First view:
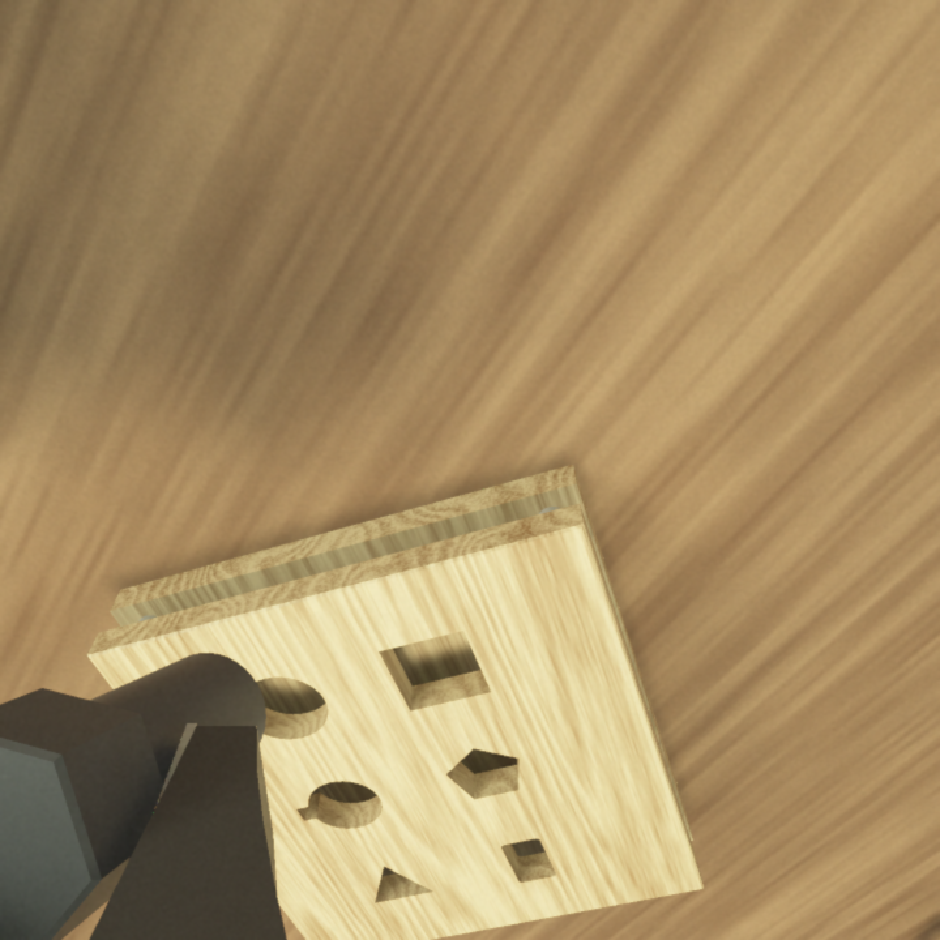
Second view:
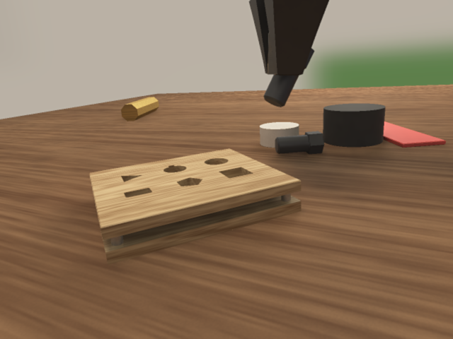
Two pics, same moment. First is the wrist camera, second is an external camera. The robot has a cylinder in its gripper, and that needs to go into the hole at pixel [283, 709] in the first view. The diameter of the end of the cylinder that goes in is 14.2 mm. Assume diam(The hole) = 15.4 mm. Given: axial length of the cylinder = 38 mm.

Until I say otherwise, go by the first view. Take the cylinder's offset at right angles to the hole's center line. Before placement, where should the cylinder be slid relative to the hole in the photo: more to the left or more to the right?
It should be slid more to the right.

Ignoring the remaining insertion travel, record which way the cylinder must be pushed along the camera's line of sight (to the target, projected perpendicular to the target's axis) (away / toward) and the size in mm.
Away, 36 mm

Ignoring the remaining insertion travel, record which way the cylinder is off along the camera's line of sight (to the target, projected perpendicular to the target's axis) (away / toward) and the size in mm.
Toward, 36 mm

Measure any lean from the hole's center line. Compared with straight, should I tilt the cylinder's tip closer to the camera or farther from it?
Closer to the camera.

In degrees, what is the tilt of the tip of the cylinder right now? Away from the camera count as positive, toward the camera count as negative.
+27°

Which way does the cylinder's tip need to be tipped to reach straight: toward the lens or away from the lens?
Toward the lens, by 27°.

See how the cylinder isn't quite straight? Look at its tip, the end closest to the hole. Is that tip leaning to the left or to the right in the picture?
Right

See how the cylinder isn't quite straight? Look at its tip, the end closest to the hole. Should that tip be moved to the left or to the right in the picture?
Left
